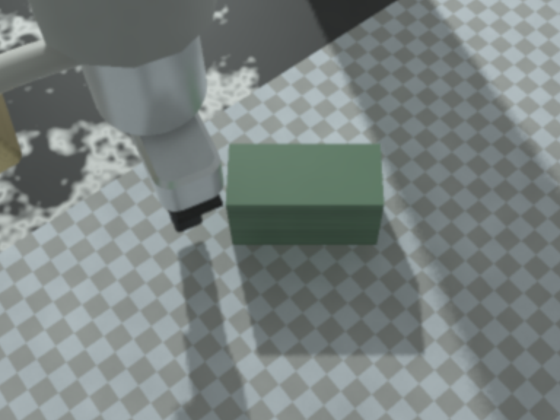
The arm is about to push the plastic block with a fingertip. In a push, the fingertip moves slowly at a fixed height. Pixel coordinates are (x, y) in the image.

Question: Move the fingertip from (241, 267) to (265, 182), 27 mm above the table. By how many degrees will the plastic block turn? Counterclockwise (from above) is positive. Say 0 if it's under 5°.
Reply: -36
